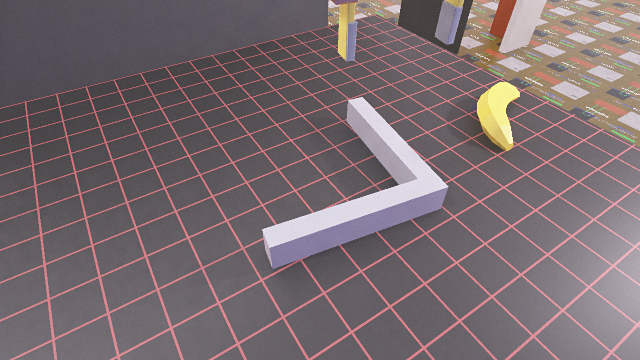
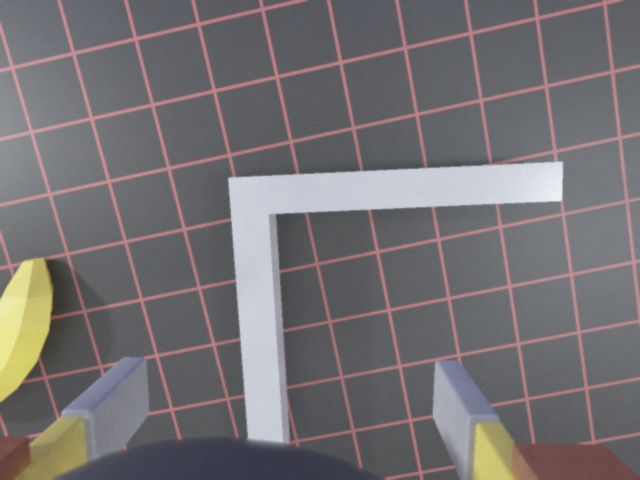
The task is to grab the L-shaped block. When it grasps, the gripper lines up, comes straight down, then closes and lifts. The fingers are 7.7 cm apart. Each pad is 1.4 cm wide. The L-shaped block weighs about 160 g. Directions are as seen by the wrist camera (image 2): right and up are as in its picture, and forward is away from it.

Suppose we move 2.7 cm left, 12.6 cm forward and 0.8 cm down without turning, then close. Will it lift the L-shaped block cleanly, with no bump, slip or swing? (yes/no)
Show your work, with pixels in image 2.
Open fingertips: [189, 325] and [326, 326]
Their height above the table: 1.7 cm
Way in: clear.
The fingers overlap it by 1.2 cm from their tips.
Width at the pads: 1.9 cm
Once gripped, the pads press on it head-on.
Weight: about 160 g
Center of mass: [329, 259], 5.3 cm horizontally from the middle of where it's gripped
The pads can hold that.
Answer: yes
